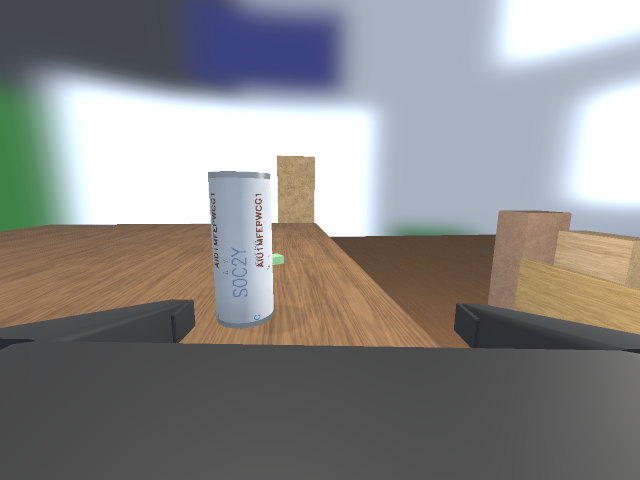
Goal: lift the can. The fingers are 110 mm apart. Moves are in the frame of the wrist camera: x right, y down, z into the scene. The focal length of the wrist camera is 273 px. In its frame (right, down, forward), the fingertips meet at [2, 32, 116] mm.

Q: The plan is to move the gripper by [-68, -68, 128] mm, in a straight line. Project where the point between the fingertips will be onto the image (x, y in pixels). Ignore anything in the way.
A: [245, 199]

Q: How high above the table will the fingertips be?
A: 111 mm

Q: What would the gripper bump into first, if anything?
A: Nothing
